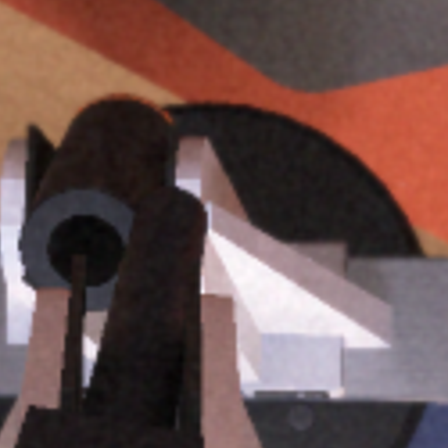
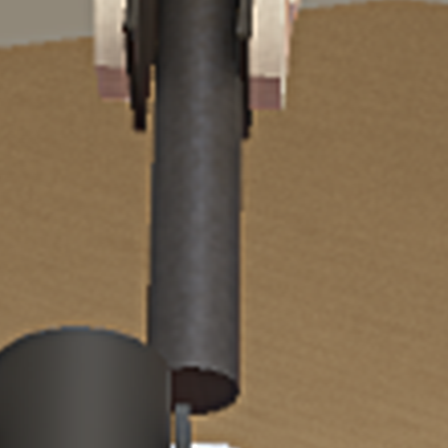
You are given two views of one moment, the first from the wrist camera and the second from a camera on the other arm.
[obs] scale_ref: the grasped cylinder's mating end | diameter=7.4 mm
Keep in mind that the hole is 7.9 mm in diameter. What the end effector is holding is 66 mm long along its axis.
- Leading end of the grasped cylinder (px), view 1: (171, 221)
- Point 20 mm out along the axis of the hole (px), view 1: (54, 335)
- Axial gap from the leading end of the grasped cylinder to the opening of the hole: 0 mm
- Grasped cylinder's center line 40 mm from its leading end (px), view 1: (131, 404)
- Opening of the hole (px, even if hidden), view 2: (79, 371)
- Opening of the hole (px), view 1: (86, 251)

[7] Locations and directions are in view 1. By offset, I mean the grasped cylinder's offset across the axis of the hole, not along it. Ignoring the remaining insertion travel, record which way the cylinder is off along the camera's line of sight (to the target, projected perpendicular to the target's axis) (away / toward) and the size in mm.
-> Toward, 6 mm

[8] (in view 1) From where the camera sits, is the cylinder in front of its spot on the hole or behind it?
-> in front
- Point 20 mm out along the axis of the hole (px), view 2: (85, 155)
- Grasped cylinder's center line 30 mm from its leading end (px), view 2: (198, 82)
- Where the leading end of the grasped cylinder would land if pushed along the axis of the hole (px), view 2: (192, 396)
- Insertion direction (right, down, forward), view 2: [-0.01, 0.87, -0.50]
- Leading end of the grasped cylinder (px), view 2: (192, 391)

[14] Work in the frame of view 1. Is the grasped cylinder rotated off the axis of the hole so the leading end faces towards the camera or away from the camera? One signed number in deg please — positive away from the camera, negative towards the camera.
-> 0.6

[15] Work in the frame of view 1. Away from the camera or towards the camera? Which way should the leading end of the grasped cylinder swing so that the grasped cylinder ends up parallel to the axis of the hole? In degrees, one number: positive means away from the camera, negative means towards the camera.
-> -0.6

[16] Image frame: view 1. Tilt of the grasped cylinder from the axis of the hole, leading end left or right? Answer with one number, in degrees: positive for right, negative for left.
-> -1.1
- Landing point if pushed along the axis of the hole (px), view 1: (171, 220)

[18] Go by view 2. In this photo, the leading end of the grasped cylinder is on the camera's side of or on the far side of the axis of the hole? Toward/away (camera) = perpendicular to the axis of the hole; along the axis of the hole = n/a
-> Far side

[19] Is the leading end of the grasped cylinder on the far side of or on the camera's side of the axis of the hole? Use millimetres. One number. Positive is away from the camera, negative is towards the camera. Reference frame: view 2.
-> 4

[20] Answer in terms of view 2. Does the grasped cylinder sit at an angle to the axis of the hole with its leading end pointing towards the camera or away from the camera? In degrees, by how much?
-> Towards, 0.3°
